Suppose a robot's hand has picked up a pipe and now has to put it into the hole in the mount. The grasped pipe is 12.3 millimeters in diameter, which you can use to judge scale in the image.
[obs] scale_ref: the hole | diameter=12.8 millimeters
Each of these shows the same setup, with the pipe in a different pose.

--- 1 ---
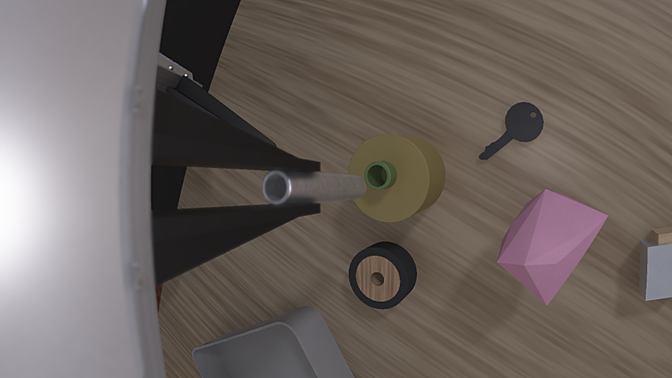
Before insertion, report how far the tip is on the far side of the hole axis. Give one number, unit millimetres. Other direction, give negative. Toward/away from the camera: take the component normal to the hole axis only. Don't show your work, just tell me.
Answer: 0.0

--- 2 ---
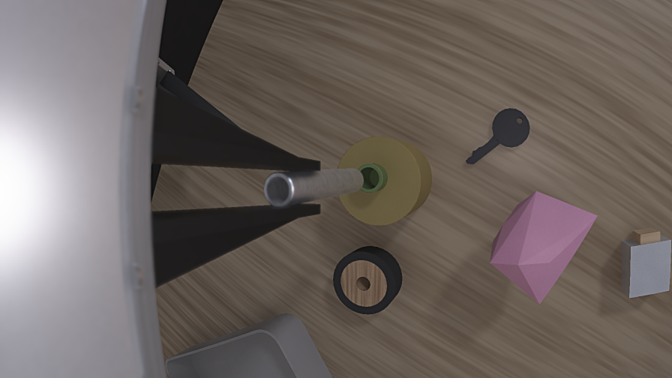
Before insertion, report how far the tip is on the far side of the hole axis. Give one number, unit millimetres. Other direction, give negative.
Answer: +0.1

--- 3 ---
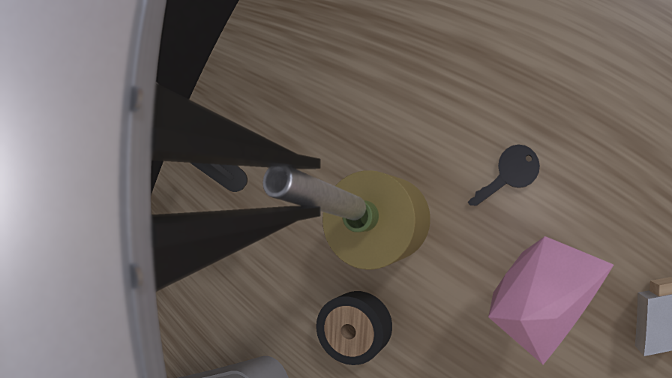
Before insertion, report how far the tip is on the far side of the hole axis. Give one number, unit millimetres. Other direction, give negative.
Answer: -0.1

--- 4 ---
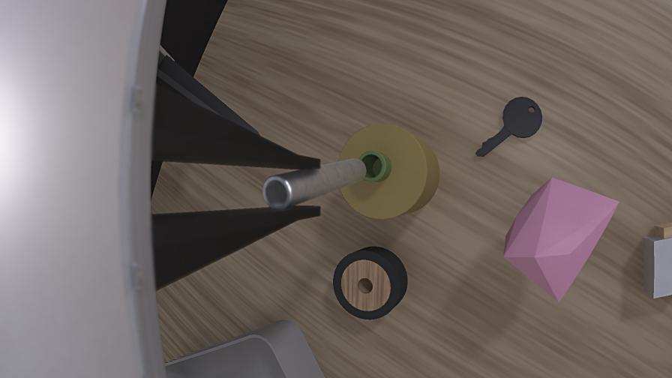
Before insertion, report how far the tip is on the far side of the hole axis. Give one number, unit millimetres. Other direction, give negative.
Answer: +3.7

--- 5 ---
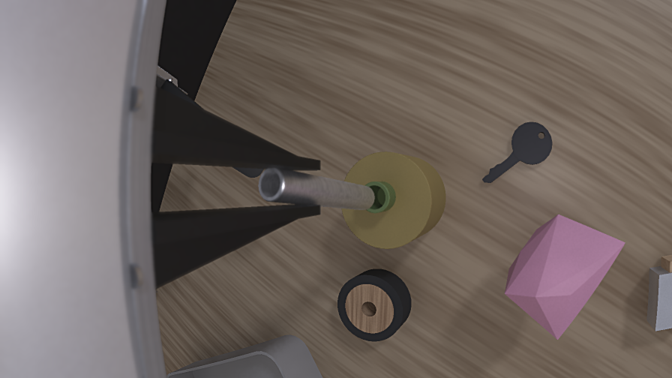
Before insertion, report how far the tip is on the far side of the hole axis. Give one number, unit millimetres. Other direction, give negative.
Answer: +1.7

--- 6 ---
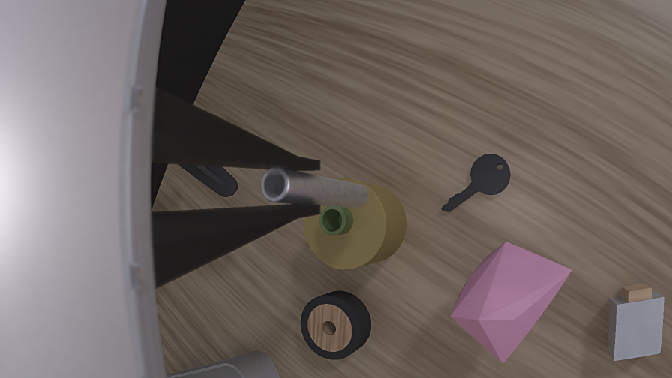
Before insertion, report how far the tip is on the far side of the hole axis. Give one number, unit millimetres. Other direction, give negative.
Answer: -20.5

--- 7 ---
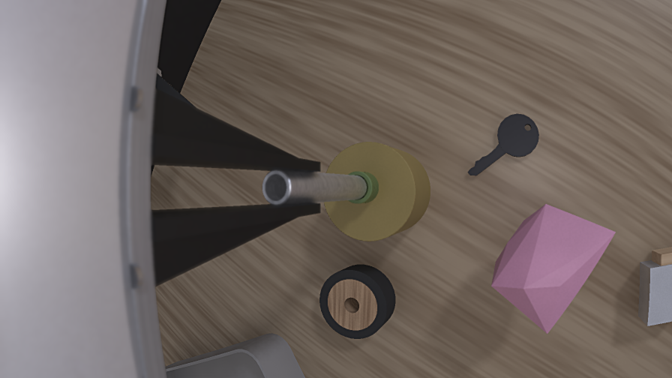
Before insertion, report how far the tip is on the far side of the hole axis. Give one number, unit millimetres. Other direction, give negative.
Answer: 0.0

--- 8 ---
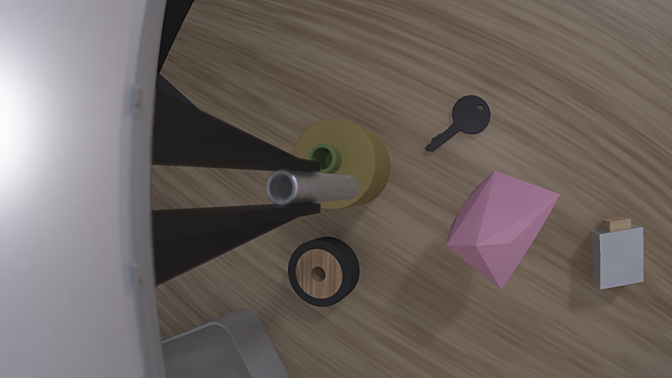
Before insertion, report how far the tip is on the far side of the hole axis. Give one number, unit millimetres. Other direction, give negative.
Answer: -21.5
